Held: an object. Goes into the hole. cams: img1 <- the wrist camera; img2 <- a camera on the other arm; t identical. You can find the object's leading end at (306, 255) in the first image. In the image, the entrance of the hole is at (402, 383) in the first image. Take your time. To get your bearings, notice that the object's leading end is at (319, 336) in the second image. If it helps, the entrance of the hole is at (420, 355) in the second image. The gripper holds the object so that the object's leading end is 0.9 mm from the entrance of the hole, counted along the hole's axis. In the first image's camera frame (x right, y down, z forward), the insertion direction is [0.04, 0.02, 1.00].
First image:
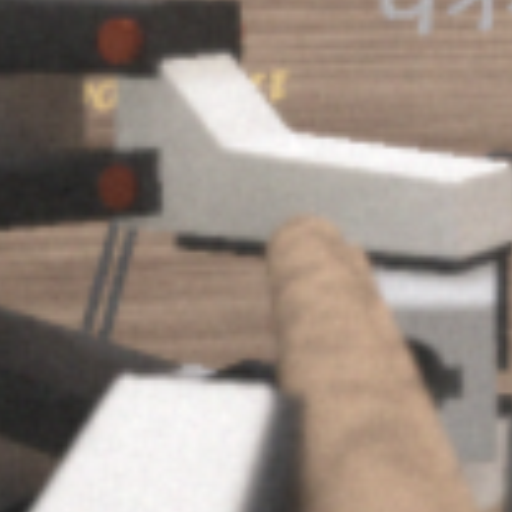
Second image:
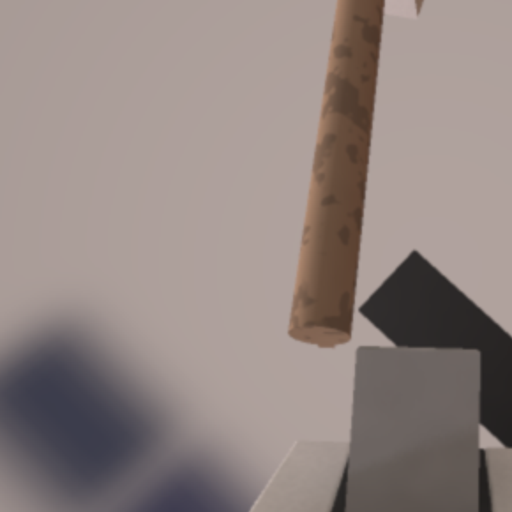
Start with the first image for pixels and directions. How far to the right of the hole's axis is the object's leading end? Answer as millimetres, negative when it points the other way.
-8
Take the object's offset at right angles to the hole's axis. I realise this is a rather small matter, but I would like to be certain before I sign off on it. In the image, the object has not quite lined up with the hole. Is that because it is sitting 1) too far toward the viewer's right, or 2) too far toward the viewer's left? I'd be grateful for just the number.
2
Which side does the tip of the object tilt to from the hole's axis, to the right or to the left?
left
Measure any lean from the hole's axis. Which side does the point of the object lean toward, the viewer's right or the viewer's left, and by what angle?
The viewer's left, 9°
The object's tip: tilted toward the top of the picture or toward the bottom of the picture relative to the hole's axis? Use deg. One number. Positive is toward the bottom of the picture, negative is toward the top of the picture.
0
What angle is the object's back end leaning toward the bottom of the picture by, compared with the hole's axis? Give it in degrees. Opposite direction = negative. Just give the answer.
0
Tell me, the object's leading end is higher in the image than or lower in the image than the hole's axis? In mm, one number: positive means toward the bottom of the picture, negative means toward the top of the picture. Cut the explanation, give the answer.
-11
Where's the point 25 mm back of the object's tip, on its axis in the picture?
(322, 321)
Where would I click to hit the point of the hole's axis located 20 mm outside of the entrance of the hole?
(387, 454)
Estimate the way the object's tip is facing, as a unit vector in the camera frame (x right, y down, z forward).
[-0.12, 0.02, 0.99]
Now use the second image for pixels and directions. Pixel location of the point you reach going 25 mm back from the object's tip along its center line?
(342, 153)
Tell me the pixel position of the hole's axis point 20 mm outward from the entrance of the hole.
(426, 207)
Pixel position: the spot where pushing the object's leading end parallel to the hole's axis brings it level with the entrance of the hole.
(318, 344)
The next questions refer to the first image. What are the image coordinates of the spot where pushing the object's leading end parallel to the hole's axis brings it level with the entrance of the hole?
(307, 253)
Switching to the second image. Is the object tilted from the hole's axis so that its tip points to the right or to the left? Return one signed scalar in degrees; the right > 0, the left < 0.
-1
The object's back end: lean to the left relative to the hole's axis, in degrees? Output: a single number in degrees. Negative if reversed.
-1
